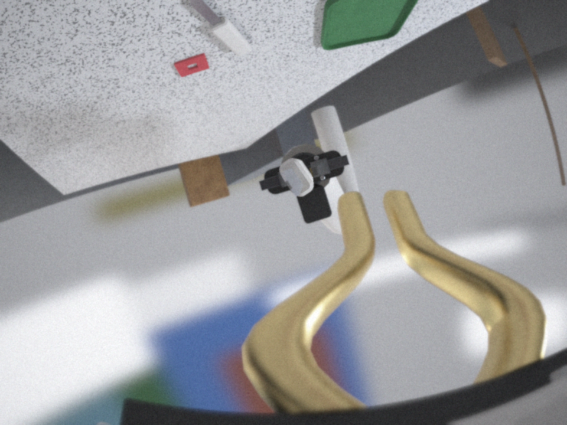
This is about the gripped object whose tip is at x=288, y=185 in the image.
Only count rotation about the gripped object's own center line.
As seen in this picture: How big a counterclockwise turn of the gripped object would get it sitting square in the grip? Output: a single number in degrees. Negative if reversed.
-17.7
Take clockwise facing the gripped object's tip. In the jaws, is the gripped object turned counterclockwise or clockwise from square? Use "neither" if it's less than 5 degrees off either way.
Counterclockwise
